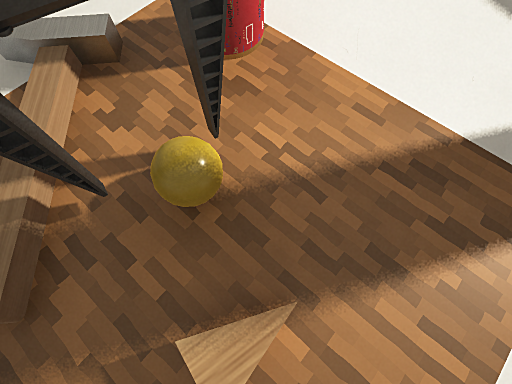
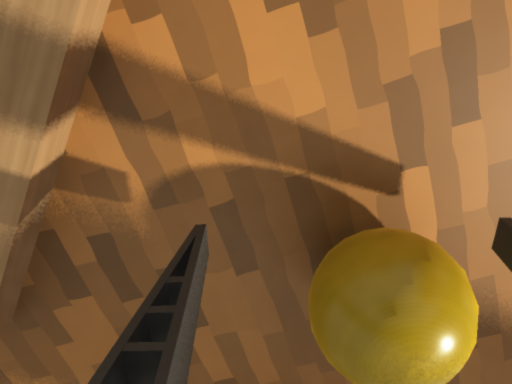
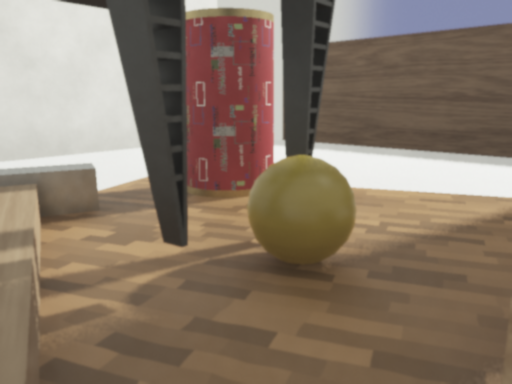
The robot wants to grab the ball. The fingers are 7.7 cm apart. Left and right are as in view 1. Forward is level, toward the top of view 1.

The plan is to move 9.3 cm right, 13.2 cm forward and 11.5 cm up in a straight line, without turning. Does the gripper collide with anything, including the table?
No.
